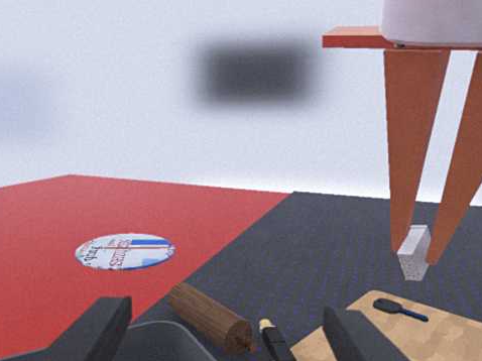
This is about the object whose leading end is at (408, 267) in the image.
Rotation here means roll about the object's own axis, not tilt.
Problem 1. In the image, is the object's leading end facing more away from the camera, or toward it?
Toward

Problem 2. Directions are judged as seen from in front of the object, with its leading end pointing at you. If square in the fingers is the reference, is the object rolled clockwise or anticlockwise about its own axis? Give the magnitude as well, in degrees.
22° anticlockwise

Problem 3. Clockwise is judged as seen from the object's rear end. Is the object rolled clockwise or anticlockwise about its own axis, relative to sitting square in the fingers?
Clockwise

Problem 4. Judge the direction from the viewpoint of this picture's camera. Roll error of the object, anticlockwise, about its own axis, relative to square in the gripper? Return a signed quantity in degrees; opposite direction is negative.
22

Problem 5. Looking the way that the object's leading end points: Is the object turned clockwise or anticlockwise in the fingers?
Clockwise
